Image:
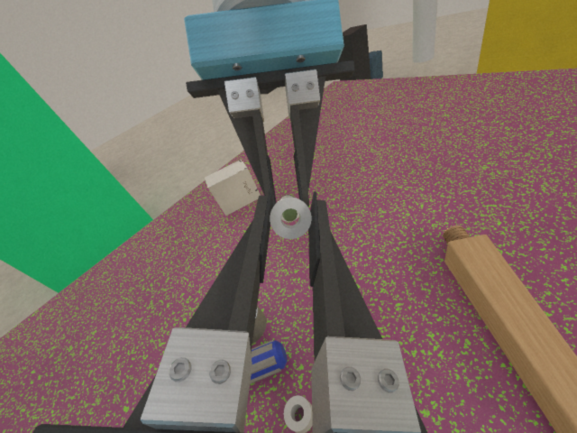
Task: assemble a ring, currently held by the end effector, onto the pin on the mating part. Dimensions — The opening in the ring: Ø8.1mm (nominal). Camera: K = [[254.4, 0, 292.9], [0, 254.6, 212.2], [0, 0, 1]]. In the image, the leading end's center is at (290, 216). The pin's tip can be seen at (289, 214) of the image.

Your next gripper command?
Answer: It's lined up and straight, so guide it straight on.
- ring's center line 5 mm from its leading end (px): (290, 217)
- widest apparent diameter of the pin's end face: 12 px
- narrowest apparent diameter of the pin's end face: 11 px
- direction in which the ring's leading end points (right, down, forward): [-0.03, -0.09, 1.00]
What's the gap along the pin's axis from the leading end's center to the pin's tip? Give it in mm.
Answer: Unclear from nearly end-on: probably 6 to 19 mm. A side view would help.
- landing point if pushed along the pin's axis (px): (289, 214)
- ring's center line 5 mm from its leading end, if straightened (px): (290, 217)
